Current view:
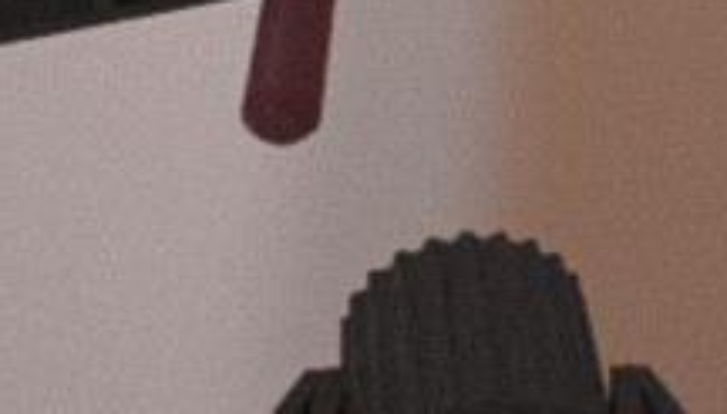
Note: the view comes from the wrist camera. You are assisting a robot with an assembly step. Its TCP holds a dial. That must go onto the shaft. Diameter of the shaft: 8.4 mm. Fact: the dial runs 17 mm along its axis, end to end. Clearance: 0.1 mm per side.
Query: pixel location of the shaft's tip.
(278, 130)

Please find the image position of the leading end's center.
(463, 322)

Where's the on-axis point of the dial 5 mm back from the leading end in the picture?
(469, 368)

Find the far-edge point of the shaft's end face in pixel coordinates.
(278, 146)

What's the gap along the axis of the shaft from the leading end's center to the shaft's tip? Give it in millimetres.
15 mm

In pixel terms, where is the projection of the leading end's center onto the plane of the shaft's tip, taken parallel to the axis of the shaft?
(464, 194)

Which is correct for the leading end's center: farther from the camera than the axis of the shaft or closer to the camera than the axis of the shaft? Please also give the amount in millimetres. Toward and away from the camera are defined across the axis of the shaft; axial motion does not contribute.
8 mm farther

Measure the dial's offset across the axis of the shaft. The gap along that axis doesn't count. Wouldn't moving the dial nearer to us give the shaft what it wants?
Yes

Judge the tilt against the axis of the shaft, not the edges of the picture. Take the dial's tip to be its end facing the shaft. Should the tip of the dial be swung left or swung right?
It should be swung right.

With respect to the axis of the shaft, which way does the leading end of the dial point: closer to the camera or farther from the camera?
farther

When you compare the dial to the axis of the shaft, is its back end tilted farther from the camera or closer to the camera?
closer
